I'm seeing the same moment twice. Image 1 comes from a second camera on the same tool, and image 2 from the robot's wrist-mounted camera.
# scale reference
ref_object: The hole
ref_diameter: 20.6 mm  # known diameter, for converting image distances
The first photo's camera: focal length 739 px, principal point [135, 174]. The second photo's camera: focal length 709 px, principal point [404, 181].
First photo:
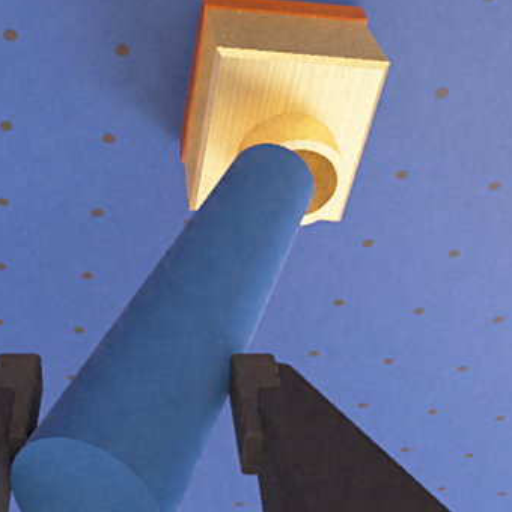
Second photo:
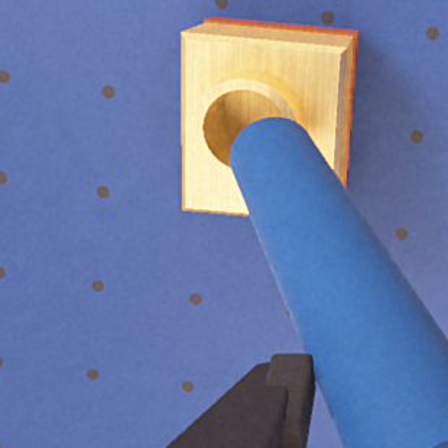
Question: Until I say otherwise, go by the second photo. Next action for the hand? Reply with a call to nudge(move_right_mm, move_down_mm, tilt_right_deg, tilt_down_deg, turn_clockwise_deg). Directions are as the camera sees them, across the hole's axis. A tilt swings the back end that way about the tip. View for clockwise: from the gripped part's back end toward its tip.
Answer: nudge(-7.6, -4.6, -22, -10, 0)
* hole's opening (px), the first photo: [295, 184]
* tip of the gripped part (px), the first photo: [269, 183]
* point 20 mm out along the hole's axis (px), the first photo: [311, 236]
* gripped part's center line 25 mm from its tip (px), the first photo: [242, 231]
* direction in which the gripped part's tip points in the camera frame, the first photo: [0.37, -0.37, 0.85]
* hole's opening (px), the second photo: [244, 131]
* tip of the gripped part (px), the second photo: [272, 156]
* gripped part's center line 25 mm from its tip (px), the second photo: [299, 206]
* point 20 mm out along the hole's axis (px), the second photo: [225, 153]
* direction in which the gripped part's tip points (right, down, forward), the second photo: [-0.37, -0.45, 0.81]
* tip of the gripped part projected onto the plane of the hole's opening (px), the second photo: [277, 149]
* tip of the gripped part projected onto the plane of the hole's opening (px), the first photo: [266, 169]
